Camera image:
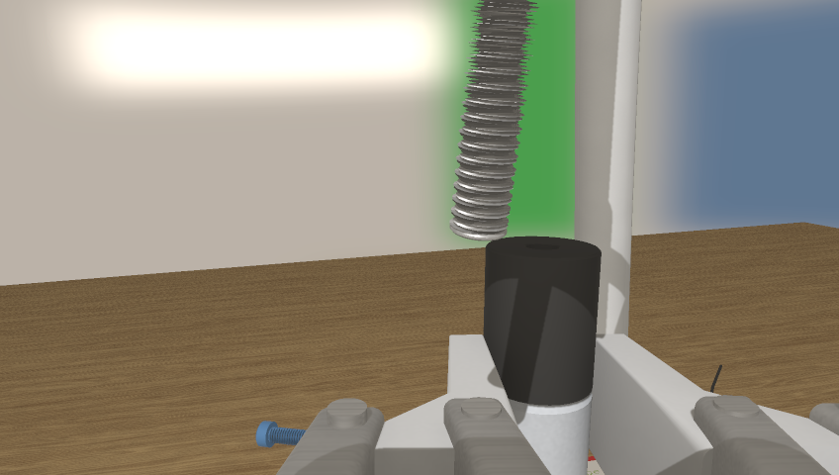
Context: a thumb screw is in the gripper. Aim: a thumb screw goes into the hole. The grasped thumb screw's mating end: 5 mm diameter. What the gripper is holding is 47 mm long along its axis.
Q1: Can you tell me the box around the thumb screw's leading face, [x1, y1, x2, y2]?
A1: [449, 221, 506, 242]

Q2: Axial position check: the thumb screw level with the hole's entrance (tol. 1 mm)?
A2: No

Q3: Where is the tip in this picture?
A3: (477, 231)

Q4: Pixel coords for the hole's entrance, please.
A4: (542, 246)

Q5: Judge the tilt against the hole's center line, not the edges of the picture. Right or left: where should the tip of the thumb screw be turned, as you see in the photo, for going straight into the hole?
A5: right

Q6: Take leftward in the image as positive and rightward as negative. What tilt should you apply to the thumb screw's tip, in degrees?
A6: -6°

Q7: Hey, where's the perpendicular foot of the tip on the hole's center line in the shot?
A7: (545, 184)

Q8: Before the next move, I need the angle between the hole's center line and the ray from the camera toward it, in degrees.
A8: 79°

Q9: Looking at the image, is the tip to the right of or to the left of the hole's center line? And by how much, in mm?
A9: Left, 7.1 mm

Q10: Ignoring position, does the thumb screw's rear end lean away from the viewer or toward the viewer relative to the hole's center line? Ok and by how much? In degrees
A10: Toward, 9°

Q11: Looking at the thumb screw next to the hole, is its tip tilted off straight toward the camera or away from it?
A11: Its tip is tilted off away from the camera.

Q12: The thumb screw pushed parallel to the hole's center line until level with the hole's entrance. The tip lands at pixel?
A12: (475, 348)

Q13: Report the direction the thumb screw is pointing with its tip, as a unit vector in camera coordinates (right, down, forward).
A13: [-0.07, 0.93, 0.36]

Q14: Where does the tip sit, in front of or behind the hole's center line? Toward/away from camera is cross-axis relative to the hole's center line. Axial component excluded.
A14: In front

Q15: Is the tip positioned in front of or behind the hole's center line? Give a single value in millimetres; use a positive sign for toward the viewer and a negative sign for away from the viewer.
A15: 46.6

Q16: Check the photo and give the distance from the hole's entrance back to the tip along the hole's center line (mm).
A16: 10.4 mm

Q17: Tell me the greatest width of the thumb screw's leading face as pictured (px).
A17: 57 px

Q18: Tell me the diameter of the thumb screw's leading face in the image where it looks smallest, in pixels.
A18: 20 px

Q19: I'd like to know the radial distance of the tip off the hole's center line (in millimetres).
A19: 47.1 mm
